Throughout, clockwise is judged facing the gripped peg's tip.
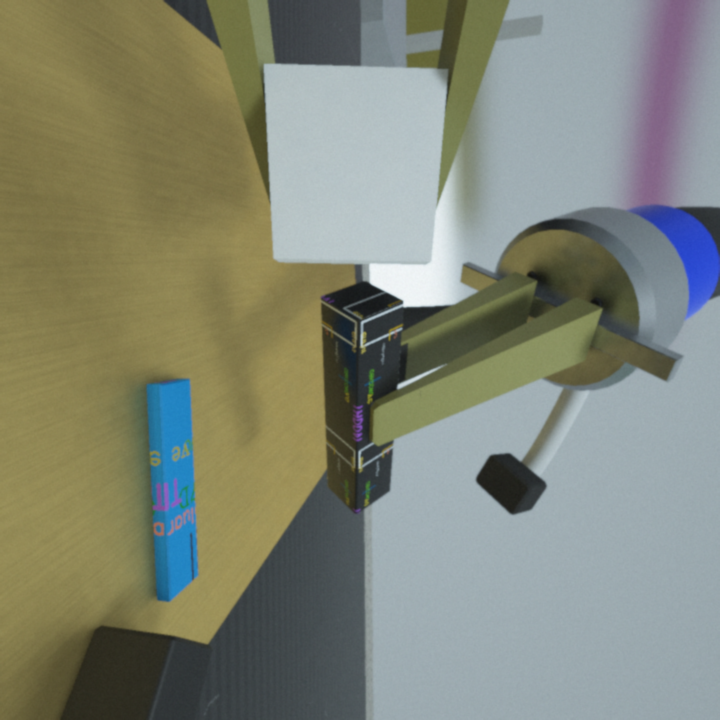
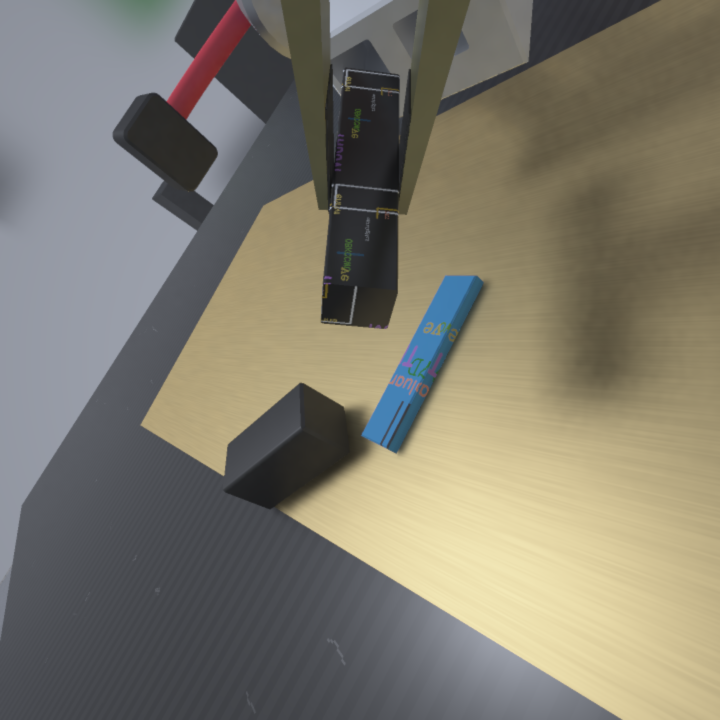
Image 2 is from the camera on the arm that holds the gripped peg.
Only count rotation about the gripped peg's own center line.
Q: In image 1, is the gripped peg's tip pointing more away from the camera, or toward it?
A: Toward
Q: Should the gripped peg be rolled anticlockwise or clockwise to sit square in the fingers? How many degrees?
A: Clockwise, 3.7°
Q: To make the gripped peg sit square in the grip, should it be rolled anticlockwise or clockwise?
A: Clockwise
